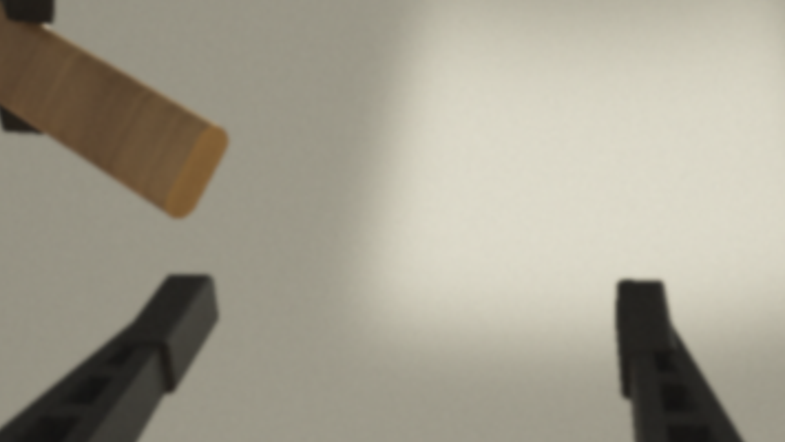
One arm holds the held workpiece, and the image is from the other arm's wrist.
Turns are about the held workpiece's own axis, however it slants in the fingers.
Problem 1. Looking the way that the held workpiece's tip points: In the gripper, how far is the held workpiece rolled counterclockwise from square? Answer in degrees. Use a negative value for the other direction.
+26

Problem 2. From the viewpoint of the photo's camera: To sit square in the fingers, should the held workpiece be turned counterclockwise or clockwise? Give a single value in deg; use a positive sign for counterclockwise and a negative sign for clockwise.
+26

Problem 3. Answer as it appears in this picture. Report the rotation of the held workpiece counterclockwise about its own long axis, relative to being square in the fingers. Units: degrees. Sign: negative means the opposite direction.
-26

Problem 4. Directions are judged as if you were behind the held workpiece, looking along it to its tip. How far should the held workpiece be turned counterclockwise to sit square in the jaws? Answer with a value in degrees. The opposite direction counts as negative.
-26
